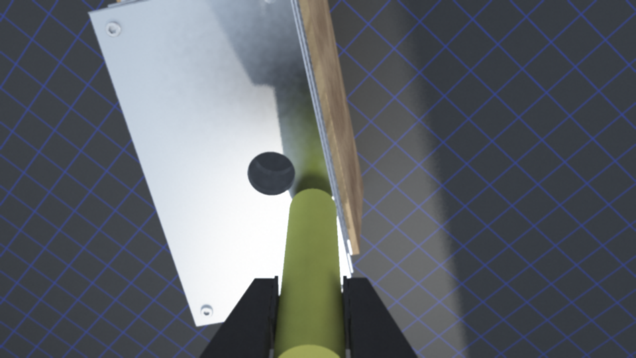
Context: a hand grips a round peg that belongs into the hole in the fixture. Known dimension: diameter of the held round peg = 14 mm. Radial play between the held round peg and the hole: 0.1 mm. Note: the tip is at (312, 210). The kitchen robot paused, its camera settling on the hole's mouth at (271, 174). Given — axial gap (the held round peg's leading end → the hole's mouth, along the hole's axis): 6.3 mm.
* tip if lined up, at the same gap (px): (269, 182)
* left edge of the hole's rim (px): (247, 171)
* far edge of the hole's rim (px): (269, 195)
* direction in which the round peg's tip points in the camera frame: [0.00, -0.39, 0.92]
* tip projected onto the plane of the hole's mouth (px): (312, 201)

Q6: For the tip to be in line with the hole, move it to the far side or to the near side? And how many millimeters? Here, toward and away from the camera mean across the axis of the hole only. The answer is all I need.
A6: 7.6 mm to the near side

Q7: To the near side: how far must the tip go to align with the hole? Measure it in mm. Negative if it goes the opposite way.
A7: 7.6
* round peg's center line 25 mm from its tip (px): (311, 253)
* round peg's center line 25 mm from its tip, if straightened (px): (311, 253)
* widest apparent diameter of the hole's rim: 48 px
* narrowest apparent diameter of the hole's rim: 44 px
